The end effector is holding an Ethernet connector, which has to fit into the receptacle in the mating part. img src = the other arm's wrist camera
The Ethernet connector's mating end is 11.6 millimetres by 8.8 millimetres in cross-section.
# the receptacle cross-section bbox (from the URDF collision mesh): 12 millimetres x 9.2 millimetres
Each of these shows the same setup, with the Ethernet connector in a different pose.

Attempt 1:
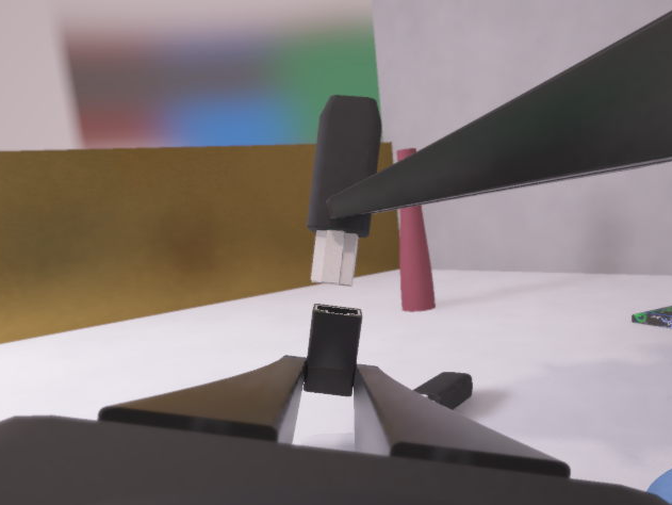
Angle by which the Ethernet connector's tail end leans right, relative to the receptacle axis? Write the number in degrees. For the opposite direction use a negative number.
0

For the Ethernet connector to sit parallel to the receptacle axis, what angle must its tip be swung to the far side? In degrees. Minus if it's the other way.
10

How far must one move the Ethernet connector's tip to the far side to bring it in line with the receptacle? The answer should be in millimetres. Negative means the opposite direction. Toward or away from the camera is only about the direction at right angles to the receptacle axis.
-0.1

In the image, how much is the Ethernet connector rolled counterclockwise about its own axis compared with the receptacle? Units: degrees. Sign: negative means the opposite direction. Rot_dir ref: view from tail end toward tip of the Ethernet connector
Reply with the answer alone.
-7
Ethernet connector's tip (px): (331, 284)
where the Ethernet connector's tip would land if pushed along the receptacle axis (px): (328, 308)
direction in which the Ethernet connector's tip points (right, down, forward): [-0.12, 0.99, 0.03]

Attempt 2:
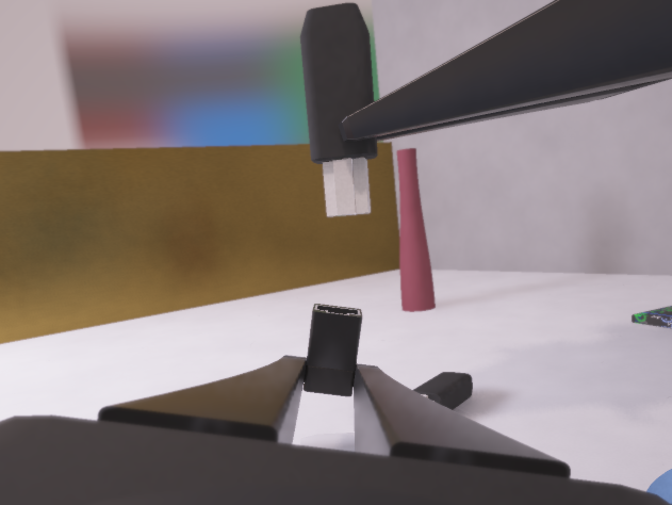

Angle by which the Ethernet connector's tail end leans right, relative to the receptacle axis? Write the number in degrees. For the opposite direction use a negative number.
-12

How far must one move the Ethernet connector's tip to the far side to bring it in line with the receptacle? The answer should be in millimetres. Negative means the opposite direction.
1.5

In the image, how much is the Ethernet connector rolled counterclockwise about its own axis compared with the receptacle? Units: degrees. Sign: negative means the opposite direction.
-9
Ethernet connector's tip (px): (349, 215)
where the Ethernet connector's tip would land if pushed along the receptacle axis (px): (337, 310)
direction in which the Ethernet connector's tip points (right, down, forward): [0.09, 0.98, 0.19]

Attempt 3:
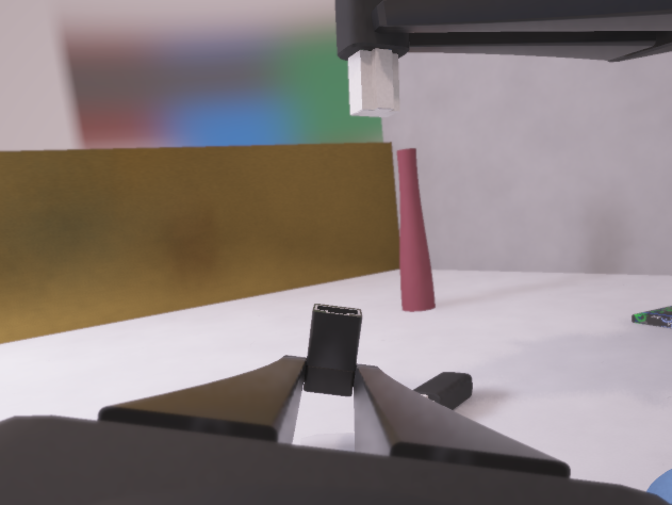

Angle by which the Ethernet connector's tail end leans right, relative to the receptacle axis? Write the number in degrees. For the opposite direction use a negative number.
-10

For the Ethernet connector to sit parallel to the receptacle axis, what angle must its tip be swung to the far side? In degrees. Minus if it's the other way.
2

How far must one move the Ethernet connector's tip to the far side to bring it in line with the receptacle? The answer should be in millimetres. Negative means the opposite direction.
2.3

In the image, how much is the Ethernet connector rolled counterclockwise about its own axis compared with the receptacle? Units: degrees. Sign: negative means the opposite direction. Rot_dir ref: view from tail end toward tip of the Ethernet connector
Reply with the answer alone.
26
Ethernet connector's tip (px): (375, 113)
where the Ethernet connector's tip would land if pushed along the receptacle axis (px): (349, 312)
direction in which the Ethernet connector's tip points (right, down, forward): [0.05, 0.99, 0.15]

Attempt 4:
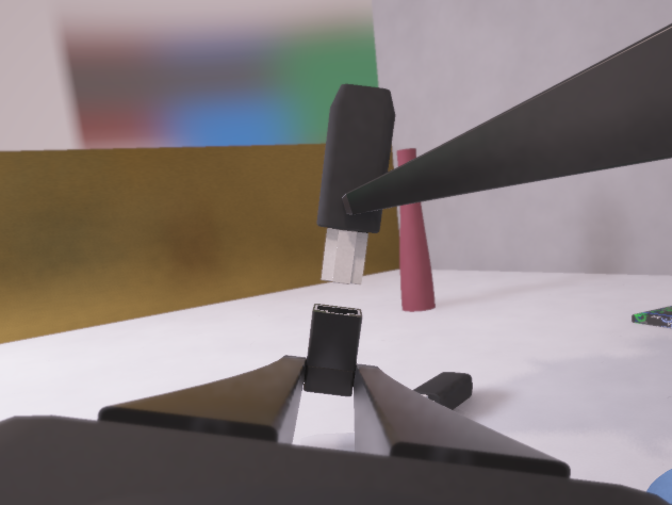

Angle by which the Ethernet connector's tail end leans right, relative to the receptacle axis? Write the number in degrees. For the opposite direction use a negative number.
0

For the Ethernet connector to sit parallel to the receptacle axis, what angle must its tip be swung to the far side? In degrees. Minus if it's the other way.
0

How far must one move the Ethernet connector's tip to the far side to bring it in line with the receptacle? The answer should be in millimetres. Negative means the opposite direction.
0.0

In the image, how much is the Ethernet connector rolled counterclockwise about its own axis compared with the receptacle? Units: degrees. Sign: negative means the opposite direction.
0
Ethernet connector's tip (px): (341, 281)
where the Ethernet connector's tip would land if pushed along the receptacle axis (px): (337, 309)
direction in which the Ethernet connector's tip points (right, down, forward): [-0.12, 0.97, 0.19]

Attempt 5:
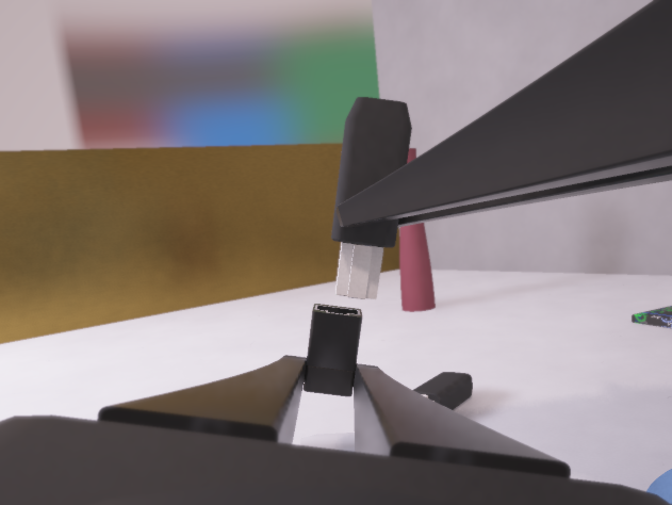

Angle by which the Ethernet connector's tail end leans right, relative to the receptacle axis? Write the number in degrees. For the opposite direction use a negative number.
0

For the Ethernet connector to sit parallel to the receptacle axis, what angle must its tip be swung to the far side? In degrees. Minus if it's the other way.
0

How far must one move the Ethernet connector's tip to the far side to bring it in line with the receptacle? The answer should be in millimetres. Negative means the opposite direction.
2.8

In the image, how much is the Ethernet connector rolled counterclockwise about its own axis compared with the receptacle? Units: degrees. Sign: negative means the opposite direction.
1
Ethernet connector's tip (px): (355, 295)
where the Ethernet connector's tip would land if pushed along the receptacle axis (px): (353, 313)
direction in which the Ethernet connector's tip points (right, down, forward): [-0.12, 0.97, 0.19]

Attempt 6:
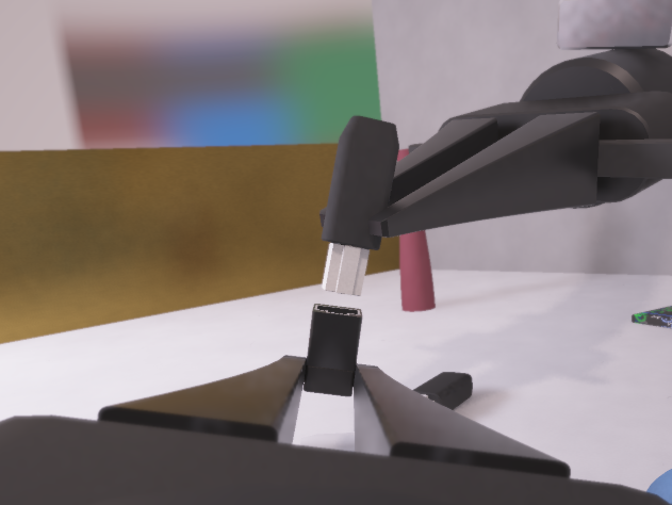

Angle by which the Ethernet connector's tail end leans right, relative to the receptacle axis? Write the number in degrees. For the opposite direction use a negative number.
3

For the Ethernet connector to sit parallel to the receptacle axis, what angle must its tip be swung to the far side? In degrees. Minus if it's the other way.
3

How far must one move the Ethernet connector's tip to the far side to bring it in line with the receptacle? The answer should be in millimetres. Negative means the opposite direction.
-14.0

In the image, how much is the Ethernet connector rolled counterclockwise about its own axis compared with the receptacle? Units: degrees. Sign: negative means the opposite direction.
10
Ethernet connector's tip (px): (340, 292)
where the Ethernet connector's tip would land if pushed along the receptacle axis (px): (339, 302)
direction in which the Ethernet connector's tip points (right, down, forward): [-0.18, 0.97, 0.14]

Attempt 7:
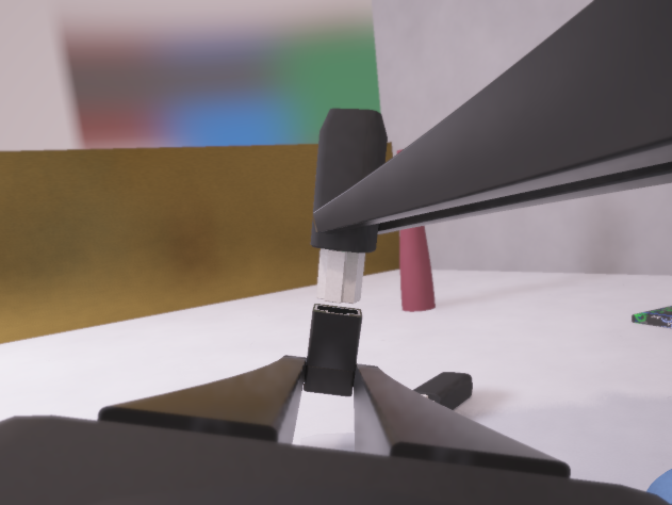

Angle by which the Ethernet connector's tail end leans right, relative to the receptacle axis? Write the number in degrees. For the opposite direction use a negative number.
-2

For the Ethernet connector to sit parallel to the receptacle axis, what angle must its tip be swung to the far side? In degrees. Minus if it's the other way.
-1

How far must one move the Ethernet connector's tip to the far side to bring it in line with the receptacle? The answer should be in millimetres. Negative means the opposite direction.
-1.6

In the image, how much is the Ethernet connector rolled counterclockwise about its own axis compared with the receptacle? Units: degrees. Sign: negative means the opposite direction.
-19
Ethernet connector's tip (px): (338, 299)
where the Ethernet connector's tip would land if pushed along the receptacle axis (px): (337, 309)
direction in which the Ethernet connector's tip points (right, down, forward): [-0.09, 0.97, 0.22]

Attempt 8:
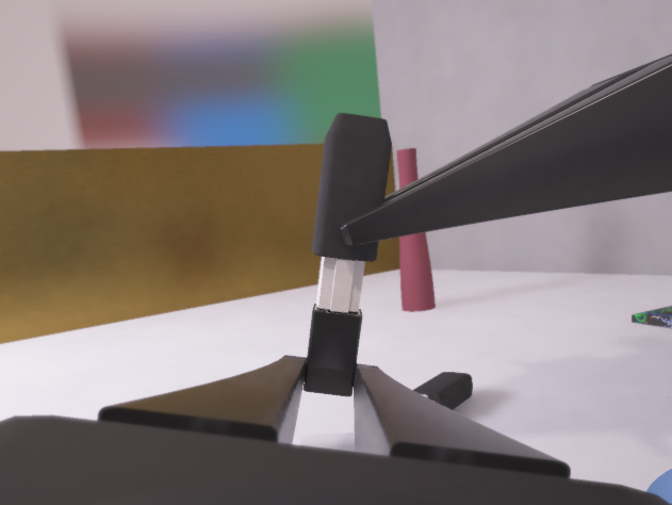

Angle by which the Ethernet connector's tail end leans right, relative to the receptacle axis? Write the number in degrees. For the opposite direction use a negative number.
0

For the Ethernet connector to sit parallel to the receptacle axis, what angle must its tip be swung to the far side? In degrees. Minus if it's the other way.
0

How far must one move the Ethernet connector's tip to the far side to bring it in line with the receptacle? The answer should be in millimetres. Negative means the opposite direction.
2.2

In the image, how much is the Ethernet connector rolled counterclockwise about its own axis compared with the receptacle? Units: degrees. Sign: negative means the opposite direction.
7
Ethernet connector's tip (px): (336, 308)
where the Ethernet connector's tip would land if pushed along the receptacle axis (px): (336, 311)
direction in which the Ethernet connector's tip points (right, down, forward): [-0.12, 0.97, 0.19]
